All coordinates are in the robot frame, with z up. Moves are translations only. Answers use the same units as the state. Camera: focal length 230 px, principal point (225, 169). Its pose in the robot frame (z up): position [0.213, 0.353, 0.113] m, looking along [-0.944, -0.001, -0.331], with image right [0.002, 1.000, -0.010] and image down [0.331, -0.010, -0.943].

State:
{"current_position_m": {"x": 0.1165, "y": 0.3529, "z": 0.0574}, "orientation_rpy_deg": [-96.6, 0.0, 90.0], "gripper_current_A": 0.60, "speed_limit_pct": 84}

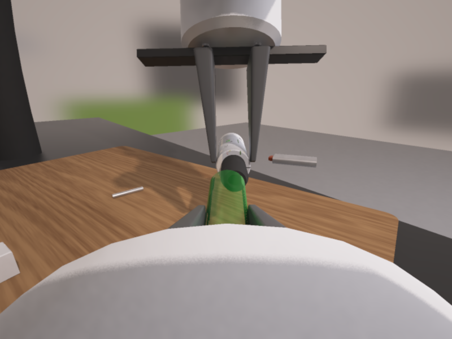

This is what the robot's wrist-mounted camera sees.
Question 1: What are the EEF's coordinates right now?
{"x": 0.1165, "y": 0.3529, "z": 0.0574}
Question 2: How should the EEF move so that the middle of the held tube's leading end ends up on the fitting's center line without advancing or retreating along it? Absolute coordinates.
{"x": 0.1165, "y": 0.3575, "z": 0.0577}
